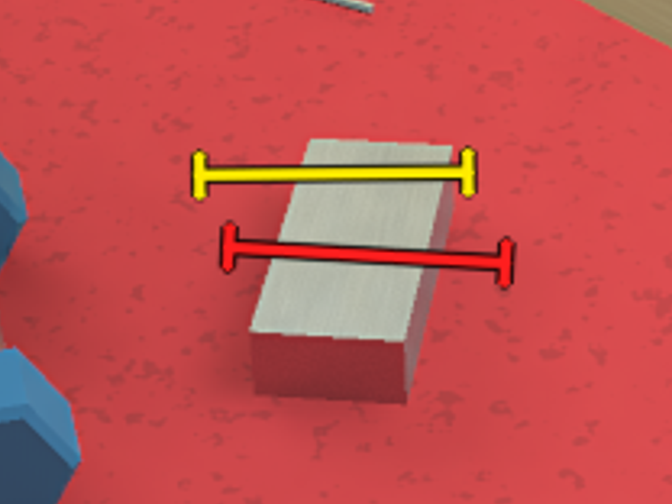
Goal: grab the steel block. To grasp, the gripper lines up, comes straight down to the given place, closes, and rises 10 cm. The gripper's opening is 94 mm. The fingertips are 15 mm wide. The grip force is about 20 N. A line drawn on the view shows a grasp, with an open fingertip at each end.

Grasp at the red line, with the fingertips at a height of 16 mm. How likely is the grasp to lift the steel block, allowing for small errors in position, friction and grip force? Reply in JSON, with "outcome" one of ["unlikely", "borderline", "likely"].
{"outcome": "likely"}
